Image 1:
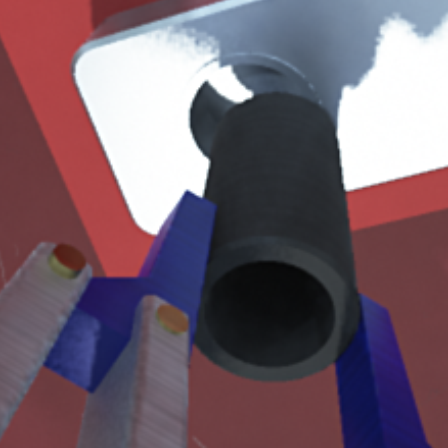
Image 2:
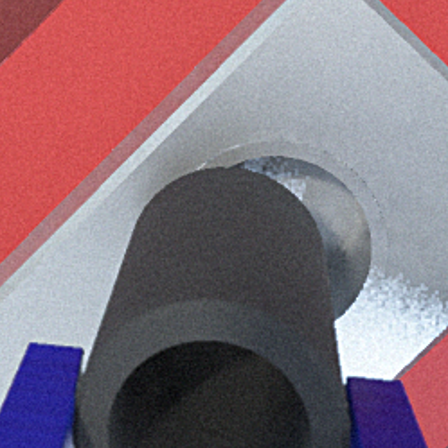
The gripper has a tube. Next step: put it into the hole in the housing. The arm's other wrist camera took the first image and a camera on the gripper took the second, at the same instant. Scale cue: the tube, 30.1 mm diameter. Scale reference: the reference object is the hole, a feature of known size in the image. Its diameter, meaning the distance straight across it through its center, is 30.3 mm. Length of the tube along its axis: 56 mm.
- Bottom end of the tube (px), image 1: (276, 150)
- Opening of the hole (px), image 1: (249, 122)
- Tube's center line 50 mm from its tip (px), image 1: (270, 292)
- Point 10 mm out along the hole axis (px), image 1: (245, 141)
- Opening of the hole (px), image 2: (274, 249)
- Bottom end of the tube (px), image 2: (226, 263)
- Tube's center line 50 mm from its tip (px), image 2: (211, 414)
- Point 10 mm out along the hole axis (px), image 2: (278, 272)
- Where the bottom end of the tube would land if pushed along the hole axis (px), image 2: (225, 248)
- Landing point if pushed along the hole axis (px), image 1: (277, 137)
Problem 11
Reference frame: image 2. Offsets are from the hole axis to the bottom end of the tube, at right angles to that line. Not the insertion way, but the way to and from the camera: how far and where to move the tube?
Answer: 0.9 mm farther from the camera
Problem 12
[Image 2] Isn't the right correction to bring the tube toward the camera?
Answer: No
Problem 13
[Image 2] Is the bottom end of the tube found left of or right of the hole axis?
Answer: Left
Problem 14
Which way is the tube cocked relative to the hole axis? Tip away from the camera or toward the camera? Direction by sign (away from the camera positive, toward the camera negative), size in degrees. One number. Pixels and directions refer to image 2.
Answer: 1
